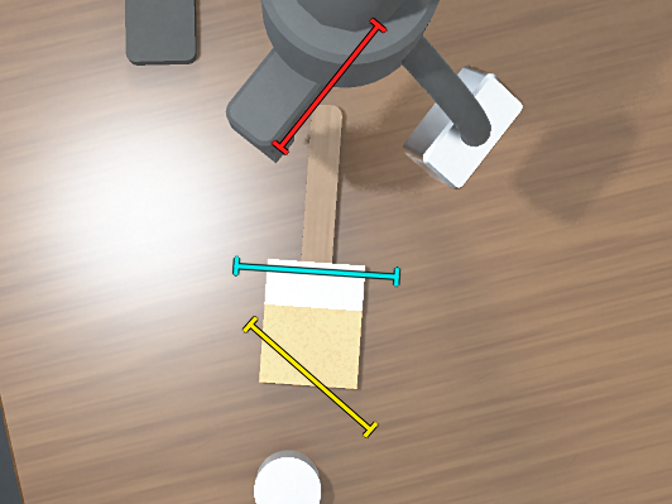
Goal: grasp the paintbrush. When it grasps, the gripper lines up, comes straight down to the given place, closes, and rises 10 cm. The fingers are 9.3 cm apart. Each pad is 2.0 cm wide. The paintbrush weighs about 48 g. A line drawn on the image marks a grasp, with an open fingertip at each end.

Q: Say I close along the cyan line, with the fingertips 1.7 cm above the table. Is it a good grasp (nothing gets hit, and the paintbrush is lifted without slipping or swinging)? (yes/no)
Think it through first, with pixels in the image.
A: Open fingertips: [236, 266] and [396, 276]
Way in: clear.
Between the pads: nothing. They close 0.4 cm short of it.
Answer: no
